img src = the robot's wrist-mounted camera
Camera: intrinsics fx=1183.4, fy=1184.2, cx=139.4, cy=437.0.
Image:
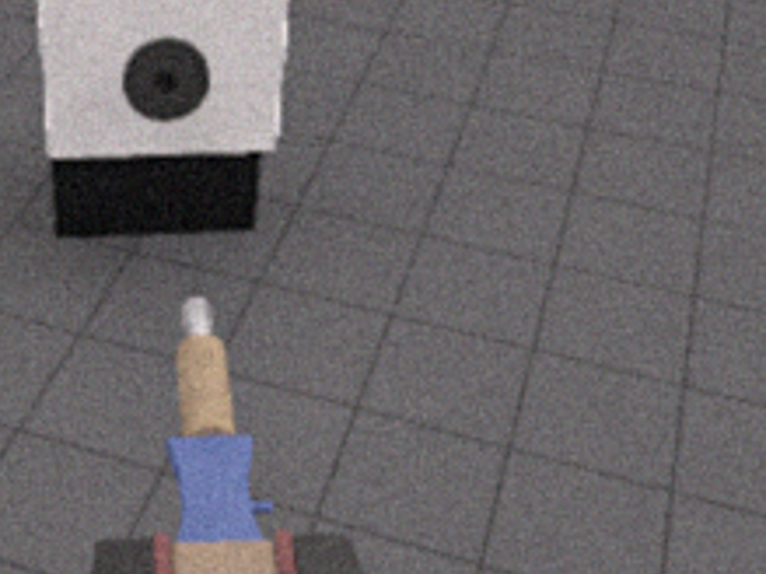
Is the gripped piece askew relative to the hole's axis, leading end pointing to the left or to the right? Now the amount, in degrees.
1° right

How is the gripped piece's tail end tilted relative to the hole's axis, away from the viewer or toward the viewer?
toward

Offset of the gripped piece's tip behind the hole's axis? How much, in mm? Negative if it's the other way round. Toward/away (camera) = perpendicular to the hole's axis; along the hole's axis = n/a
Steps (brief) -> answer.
Leading end at (196, 309), hole at (166, 83)
Gap along the axis ≈ 59.4 mm
Pushed straight in, it lands at (166, 93)
Its miss has a component of 10.1 px away from the viewer
Scale that way ≈ 4.98 px/mm
Offset = 10.1 / 4.98 = 2.0 mm
So: 2.0
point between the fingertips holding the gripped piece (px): (220, 555)
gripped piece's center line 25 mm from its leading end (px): (207, 419)
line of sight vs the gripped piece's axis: 35°
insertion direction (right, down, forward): [-0.06, -0.73, 0.68]
